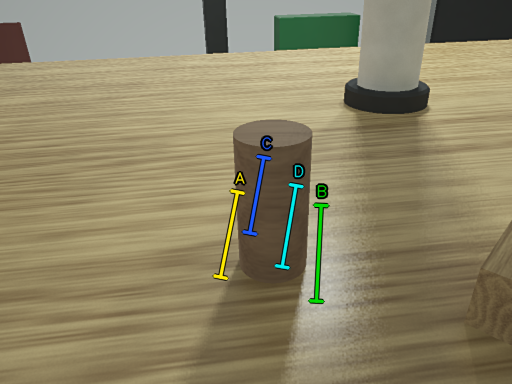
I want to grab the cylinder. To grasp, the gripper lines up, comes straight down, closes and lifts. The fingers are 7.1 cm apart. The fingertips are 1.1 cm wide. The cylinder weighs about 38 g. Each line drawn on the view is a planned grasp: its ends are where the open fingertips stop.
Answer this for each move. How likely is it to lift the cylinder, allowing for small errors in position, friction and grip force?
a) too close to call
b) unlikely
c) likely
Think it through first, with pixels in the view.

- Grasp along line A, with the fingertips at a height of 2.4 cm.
Open fingertips: (220, 277) and (237, 192)
Way in: clear.
The fingers overlap it by 4.5 cm from their tips.
They only catch its edge, so the first finger pushes it aside.
Answer: b
